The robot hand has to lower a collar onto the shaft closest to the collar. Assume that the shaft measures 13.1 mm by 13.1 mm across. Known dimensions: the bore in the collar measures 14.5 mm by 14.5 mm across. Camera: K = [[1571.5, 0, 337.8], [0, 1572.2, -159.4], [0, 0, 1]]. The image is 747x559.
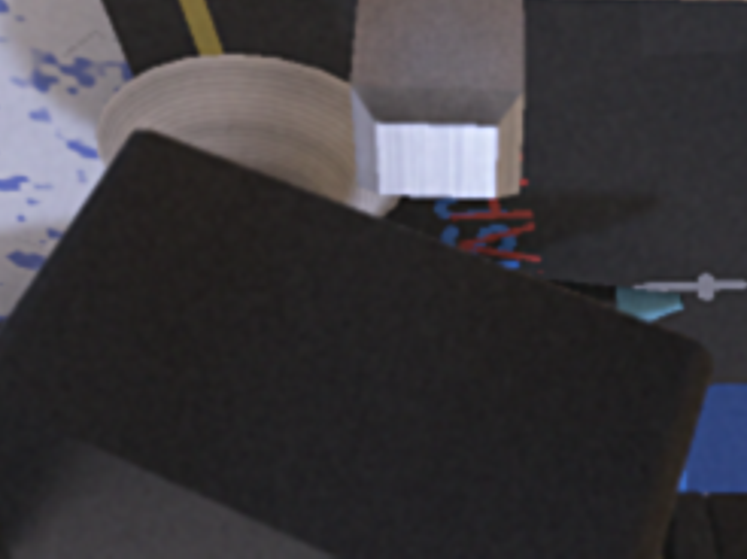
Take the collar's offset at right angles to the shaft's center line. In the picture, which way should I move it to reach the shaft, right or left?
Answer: right
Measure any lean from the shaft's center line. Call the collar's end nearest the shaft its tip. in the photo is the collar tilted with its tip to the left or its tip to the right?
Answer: right
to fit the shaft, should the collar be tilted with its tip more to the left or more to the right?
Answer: left
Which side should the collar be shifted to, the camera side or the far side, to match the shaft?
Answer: The far side, 4.3 mm.
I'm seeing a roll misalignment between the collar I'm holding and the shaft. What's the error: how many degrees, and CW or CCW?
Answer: 4° CW
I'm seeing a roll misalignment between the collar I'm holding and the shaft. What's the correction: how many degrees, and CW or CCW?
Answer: 4° CCW
